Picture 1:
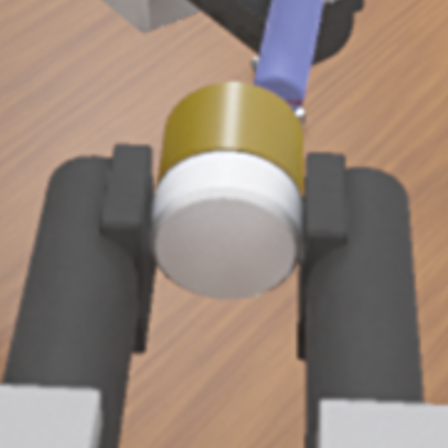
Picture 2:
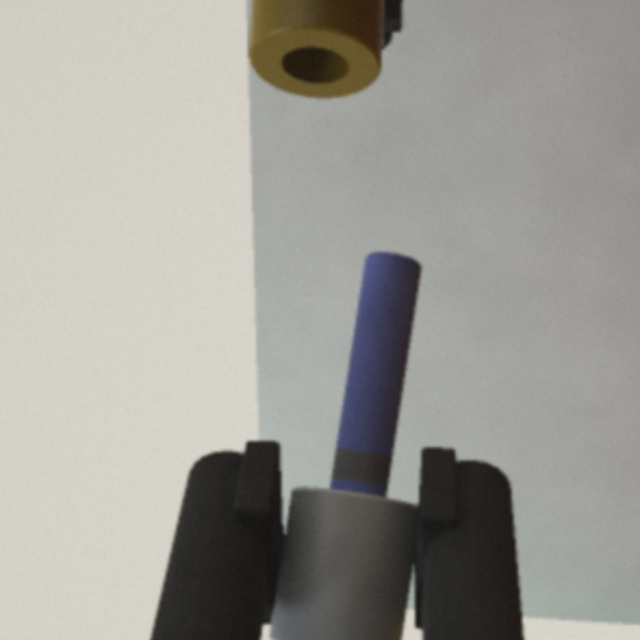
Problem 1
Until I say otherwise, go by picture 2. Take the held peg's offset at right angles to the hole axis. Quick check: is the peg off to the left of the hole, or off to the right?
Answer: It's off to the right.

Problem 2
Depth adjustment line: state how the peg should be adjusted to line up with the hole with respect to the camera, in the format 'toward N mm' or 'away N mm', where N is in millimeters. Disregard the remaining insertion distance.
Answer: toward 5.7 mm

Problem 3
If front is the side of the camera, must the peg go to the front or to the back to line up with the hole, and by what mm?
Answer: To the front, 5.7 mm.

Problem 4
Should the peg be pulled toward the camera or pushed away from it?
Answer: pulled

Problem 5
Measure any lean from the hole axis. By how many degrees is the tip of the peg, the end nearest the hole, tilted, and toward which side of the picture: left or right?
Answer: 6.4° to the right

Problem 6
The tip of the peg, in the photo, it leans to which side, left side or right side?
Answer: right

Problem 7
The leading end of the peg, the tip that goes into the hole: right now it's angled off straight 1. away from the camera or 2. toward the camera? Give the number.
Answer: 2
